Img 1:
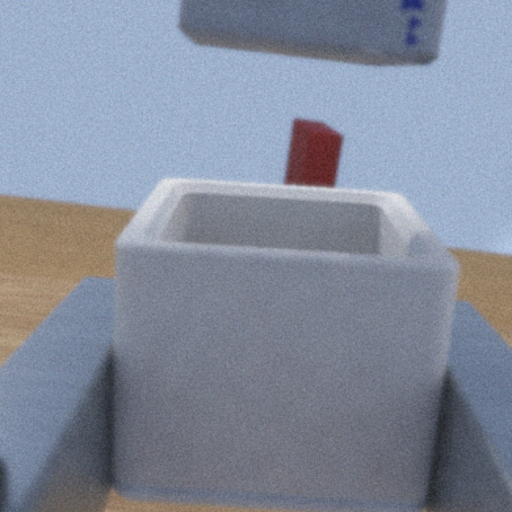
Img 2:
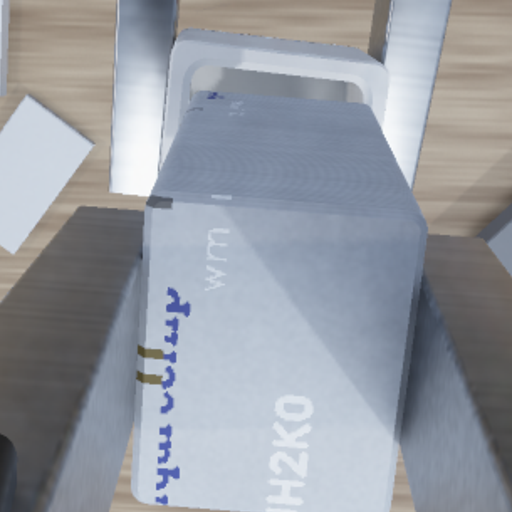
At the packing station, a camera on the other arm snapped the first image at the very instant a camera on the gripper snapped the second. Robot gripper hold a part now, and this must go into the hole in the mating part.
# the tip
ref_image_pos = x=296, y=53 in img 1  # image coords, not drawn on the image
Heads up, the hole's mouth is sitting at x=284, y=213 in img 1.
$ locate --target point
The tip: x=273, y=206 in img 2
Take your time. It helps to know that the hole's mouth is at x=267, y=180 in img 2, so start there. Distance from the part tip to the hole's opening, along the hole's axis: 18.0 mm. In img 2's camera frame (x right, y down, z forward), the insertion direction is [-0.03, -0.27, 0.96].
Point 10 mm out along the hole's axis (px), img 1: x=291, y=126
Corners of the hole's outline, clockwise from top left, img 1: x=184, y=182, x=380, y=195, x=422, y=255, x=152, y=238
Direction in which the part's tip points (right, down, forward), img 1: [-0.11, 0.96, 0.27]
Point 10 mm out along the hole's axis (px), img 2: x=270, y=194
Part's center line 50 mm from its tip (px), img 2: x=272, y=342
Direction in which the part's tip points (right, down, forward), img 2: [0.03, -0.31, 0.95]
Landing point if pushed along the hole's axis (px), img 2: x=267, y=180
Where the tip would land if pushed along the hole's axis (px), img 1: x=284, y=213

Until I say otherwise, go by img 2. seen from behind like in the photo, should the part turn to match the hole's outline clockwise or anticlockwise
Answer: clockwise

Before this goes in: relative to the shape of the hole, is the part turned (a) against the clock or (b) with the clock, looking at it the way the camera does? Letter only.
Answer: a

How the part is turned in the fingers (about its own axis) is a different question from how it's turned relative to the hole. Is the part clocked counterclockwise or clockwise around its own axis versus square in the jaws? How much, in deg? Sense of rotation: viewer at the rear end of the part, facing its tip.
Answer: 0.0°

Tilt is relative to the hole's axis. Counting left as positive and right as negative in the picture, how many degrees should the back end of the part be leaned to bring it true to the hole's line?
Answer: -3.2°

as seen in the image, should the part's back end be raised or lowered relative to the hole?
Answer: it should be raised.

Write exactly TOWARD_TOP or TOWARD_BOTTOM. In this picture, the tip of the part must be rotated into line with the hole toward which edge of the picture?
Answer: TOWARD_BOTTOM

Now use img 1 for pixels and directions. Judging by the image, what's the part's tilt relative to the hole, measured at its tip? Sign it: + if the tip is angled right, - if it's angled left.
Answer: -2.8°

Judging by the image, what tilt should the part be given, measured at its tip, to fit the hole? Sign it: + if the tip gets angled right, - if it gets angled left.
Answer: 2.8°
